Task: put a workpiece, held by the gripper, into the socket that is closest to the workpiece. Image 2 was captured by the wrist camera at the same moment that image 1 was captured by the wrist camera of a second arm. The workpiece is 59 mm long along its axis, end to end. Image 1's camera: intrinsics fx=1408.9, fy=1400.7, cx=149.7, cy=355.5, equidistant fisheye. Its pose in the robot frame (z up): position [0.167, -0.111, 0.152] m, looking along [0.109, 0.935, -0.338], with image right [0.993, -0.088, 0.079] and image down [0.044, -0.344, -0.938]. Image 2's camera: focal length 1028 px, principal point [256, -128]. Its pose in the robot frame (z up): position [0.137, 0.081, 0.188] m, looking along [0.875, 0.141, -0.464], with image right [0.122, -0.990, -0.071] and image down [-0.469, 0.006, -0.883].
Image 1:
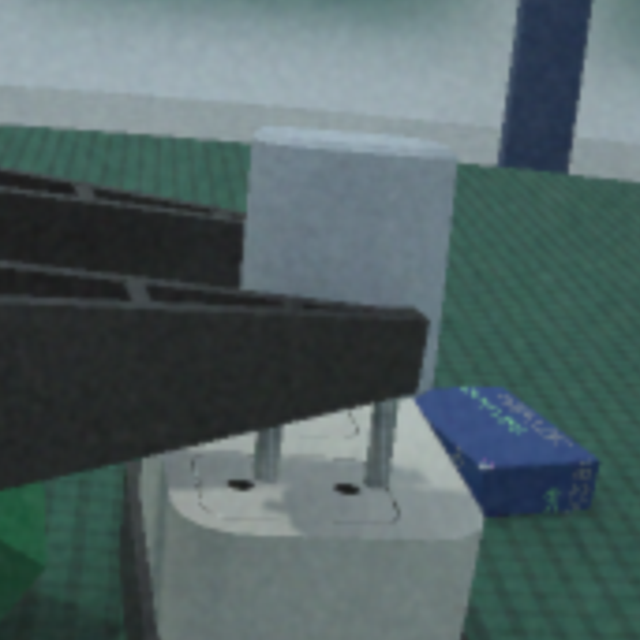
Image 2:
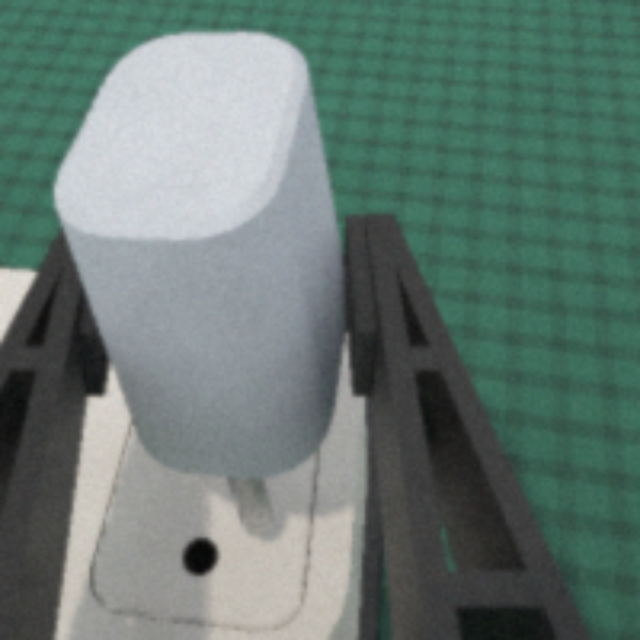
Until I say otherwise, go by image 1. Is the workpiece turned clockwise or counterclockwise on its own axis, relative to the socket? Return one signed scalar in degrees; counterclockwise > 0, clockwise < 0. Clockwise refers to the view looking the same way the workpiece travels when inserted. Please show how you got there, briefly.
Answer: Across its lower end, its midline runs from [252, 479] to [387, 487]
Matched to the socket, that would run from [252, 481] to [387, 485]
So it's rolled about 3° clockwise
So: -3
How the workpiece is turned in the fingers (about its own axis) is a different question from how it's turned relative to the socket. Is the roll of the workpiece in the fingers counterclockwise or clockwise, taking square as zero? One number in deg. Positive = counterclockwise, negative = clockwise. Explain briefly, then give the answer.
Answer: Across its lower end, its midline runs from [252, 479] to [387, 487]
Square in the fingers, that would run from [255, 484] to [383, 482]
So it's rolled about 12° clockwise
So: -12
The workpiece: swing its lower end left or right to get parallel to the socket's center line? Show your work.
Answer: Lower end at [320, 483]
50 mm back along its center line: [350, 190]
If it were straight, that would be at [358, 196]
The difference has a component of 8.5 px left
At about 6.28 px/mm, that's 8.5 / 6.28 = 1.4 mm
Its upper end leans asin(1.4 / 50) = 2° that way, so its lower end points right
So: left
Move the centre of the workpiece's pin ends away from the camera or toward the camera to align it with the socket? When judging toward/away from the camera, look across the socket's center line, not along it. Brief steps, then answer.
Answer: Image 1: lower end at [320, 483], socket at [294, 487]
Image 2: lower end at [272, 448], socket at [214, 483]
Let g be the gap along the axis, d the offset away from image 1's camera, and s the offset to the right in image 1
s ≈ 4.4 mm
In image 1 it looks 1.2 mm out along the axis: 0.91 g + 0.41 d = 1.2
In image 2 it looks 8.4 mm across the axis (right is positive): -0.85 d + 0.52 s = 8.4
Solving: g = 4.6 mm, d = -7.2 mm
So: away
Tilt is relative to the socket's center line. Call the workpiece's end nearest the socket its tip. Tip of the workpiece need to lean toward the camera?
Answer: No
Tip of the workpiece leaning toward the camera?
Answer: Yes
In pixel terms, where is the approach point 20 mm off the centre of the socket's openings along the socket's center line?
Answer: [308, 381]
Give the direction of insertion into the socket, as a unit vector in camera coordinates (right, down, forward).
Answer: [-0.08, 0.94, 0.34]
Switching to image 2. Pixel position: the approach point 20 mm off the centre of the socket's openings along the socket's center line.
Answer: [200, 387]
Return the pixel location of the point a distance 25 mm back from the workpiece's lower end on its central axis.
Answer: [239, 323]
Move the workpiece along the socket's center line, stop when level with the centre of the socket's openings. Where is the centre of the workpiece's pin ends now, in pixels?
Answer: [274, 469]
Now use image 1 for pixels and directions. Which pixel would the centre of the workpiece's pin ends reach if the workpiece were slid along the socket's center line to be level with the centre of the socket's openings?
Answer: [317, 507]
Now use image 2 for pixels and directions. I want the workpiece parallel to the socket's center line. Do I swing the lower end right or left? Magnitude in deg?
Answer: left, 6 degrees
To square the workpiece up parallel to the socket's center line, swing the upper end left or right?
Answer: right
